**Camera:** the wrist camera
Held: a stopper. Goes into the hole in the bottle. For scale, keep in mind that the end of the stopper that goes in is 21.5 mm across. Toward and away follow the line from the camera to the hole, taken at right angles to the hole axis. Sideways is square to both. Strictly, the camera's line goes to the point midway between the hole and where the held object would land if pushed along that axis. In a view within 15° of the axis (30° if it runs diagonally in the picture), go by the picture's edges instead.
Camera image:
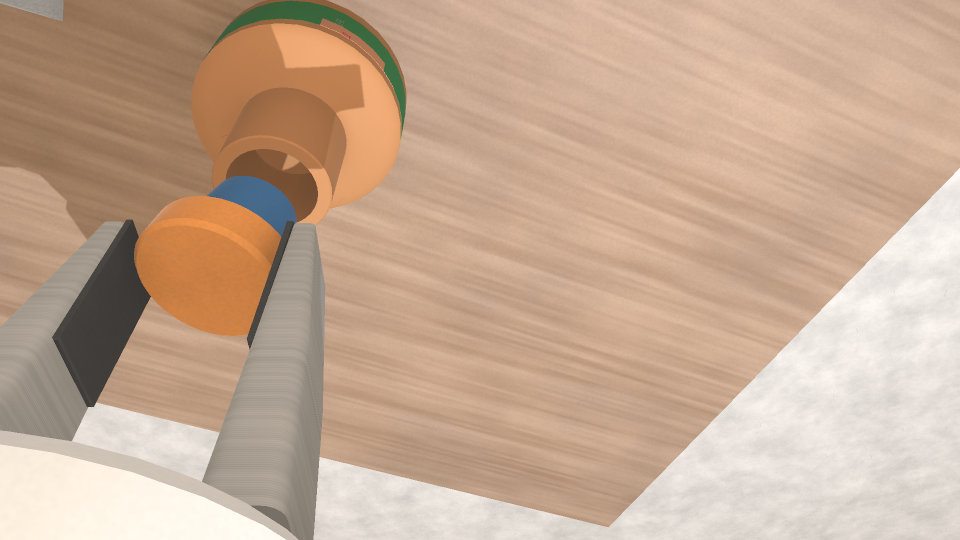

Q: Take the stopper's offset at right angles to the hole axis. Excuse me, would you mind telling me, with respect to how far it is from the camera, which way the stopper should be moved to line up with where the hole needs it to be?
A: Farther from the camera
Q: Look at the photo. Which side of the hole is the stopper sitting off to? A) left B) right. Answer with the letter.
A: A
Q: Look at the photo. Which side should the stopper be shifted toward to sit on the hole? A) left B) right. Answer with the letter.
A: B
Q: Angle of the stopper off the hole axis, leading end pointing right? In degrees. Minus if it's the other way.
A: 8
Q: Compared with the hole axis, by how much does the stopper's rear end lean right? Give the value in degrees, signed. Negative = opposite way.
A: -8
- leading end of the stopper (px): [255, 212]
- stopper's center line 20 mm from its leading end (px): [216, 269]
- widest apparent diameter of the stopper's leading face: 89 px
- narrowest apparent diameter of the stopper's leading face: 63 px
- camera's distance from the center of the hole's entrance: 18.3 cm
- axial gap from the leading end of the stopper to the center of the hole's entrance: 14.1 mm
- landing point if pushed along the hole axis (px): [269, 177]
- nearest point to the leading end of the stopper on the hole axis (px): [258, 223]
